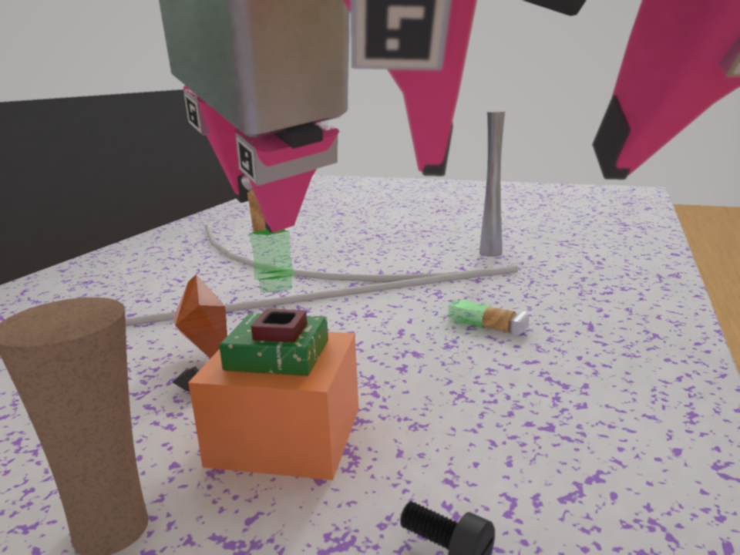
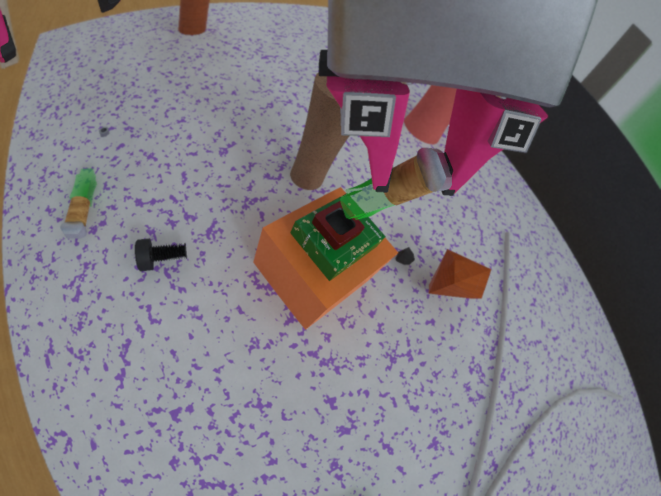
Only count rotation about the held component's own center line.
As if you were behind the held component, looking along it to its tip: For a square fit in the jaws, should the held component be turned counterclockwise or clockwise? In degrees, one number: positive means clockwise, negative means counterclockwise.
25

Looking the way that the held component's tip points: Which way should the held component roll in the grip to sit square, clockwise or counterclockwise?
clockwise

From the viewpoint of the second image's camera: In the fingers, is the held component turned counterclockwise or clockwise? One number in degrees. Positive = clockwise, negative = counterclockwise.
-25

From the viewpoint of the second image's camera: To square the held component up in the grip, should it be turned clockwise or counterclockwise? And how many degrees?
clockwise, 25°
